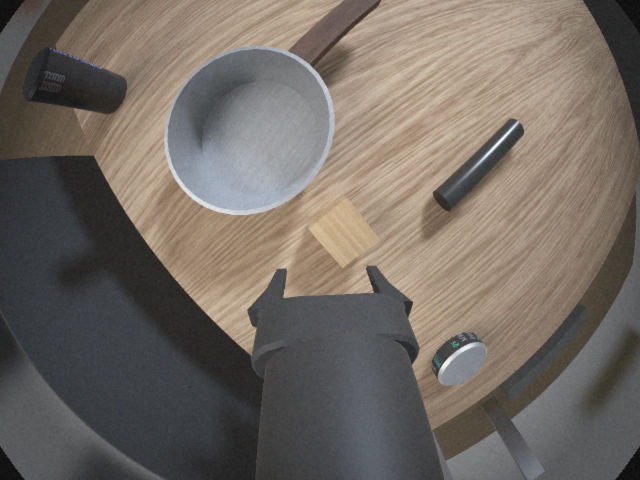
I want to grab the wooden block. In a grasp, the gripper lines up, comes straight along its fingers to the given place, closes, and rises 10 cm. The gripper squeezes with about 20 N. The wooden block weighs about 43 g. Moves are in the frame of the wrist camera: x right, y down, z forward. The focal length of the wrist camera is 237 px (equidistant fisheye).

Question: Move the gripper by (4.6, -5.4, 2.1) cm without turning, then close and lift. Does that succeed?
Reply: No.

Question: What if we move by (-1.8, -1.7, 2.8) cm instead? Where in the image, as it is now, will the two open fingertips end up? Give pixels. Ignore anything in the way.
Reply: (271, 247) and (340, 245)

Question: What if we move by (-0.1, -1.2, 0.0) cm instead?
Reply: (284, 254) and (364, 252)
